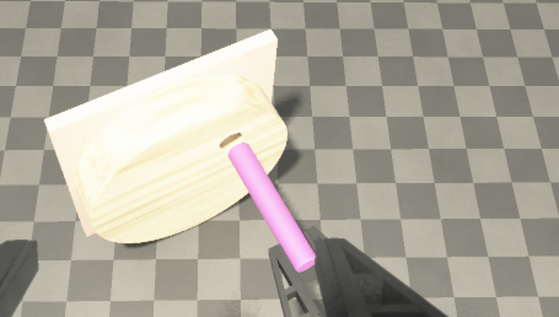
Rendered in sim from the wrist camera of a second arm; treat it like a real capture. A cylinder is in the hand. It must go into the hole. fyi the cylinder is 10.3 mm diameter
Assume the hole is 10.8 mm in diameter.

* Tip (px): (237, 148)
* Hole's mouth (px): (231, 142)
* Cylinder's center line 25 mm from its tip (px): (265, 196)
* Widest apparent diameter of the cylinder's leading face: 20 px
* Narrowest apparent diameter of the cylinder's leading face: 9 px
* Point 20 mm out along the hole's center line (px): (253, 179)
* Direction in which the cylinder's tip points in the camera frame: [-0.47, -0.75, 0.47]
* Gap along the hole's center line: 3.1 mm
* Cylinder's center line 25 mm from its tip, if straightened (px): (265, 196)
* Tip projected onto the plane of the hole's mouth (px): (234, 143)

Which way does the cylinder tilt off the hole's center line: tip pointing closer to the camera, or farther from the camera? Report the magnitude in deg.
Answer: 0°

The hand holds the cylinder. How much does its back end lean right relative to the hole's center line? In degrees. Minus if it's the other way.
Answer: 0

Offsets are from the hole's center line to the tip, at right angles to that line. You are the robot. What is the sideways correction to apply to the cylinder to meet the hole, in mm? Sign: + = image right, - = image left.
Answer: -0.8 mm

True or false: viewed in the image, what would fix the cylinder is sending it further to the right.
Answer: False
